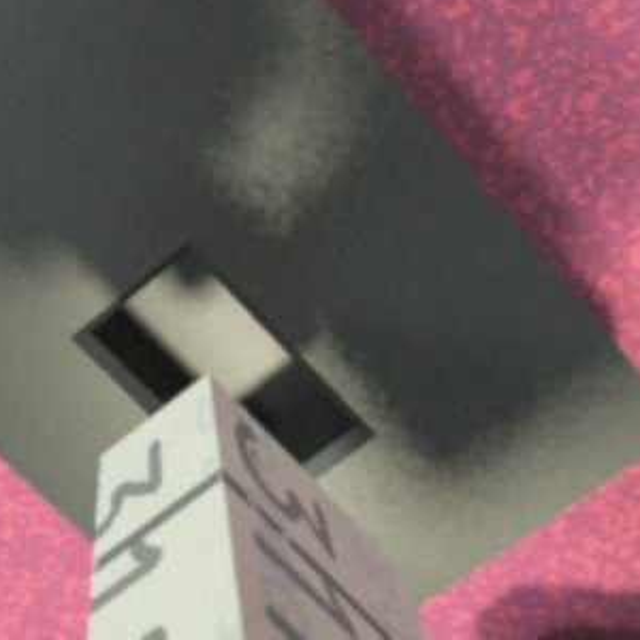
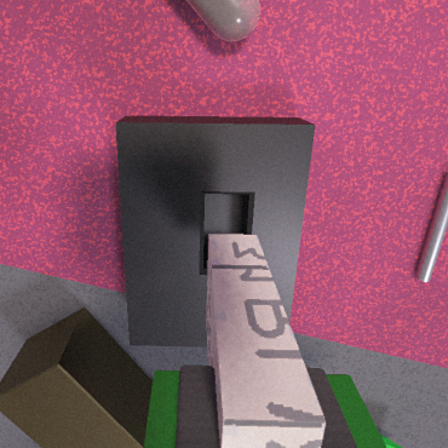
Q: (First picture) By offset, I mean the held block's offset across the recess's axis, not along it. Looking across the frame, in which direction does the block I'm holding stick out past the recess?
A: To the right.

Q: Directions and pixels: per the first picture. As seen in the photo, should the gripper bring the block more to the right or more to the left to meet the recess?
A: It should bring it more to the left.

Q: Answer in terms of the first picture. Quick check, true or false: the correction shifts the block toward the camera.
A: False

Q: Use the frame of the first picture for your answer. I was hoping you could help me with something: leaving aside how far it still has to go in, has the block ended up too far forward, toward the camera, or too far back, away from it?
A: forward

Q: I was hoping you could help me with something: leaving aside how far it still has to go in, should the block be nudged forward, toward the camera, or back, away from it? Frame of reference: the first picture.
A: back
